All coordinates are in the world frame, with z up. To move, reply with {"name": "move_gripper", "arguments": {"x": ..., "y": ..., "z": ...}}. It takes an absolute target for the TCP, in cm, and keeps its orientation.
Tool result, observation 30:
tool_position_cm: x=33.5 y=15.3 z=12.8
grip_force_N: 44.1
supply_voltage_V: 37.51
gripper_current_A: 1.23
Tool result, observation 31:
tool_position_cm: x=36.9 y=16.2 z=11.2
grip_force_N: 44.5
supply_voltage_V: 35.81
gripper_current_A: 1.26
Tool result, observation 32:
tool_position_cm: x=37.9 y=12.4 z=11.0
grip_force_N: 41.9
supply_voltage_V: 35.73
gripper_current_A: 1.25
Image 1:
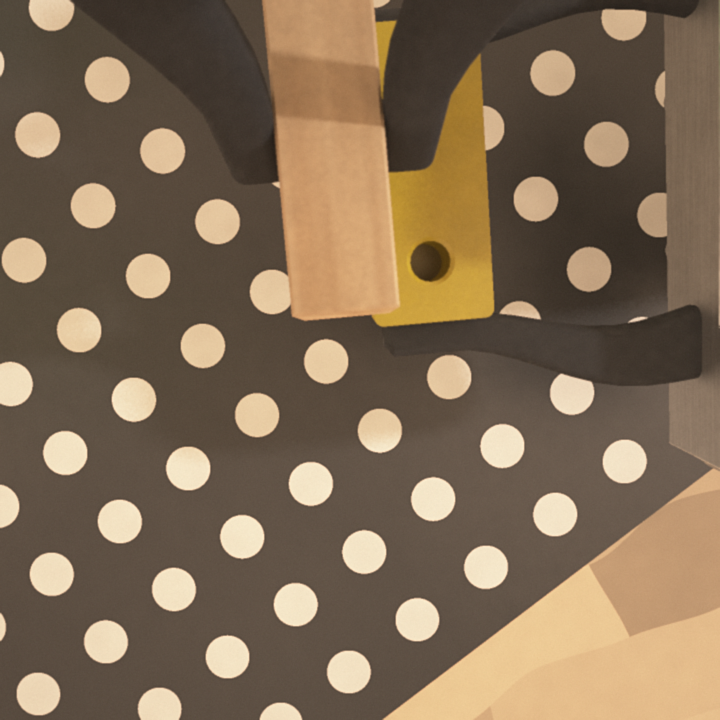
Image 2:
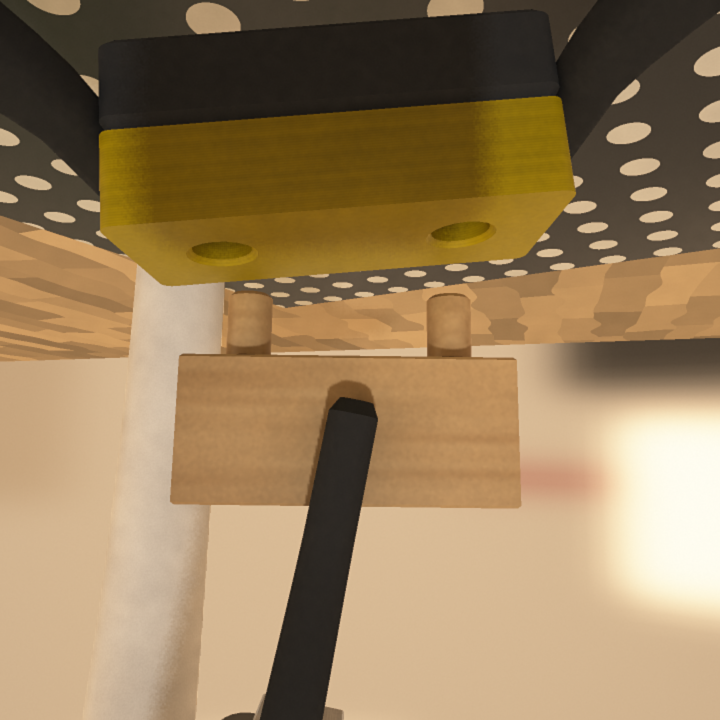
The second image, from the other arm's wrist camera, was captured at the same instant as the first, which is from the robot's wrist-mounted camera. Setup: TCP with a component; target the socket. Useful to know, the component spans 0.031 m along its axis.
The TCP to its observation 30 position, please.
{"name": "move_gripper", "arguments": {"x": 33.5, "y": 15.3, "z": 12.8}}

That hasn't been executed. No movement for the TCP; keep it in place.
{"name": "move_gripper", "arguments": {"x": 37.9, "y": 12.4, "z": 11.0}}
